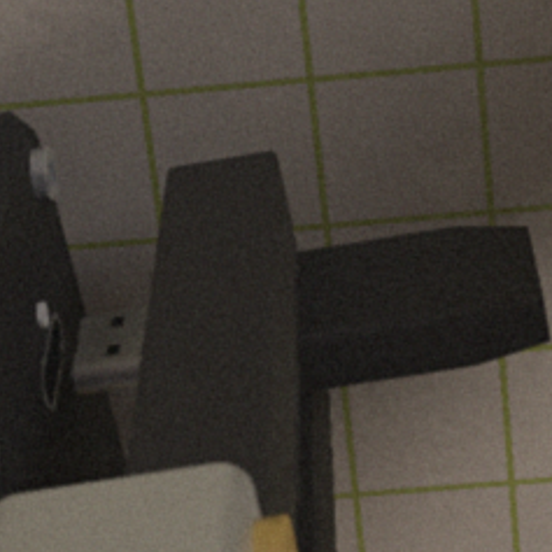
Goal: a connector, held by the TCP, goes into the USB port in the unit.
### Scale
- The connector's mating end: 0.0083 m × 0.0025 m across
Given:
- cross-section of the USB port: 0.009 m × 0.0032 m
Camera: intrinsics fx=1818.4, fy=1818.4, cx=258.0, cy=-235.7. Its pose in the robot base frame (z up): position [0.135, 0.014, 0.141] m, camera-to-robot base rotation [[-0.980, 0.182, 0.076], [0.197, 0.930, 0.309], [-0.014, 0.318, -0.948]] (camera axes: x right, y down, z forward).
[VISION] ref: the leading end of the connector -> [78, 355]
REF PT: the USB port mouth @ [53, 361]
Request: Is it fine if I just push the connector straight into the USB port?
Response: Yes. It's lined up and straight, so guide it straight in.

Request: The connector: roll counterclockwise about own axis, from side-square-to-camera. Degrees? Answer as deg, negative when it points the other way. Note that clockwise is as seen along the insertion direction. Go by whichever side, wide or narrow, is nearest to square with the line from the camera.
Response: 35

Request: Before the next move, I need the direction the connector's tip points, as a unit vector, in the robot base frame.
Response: [1.00, 0.00, 0.00]

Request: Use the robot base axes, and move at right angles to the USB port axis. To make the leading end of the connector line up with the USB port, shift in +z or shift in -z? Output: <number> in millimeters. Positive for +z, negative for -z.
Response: 0

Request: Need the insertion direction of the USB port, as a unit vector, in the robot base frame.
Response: [1.00, 0.00, 0.00]

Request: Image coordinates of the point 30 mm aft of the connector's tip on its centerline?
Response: [446, 296]

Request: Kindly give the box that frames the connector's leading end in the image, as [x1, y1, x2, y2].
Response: [70, 317, 86, 394]

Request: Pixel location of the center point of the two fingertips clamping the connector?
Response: [250, 284]

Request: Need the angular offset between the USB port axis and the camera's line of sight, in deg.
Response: 77°

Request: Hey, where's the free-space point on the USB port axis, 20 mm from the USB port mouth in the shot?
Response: [296, 321]

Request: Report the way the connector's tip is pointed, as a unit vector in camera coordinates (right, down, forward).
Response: [-0.98, 0.18, 0.08]

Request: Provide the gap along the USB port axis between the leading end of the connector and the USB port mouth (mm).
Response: 2 mm

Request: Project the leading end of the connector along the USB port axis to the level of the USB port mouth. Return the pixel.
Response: [53, 359]

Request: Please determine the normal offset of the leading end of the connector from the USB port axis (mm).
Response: 0 mm
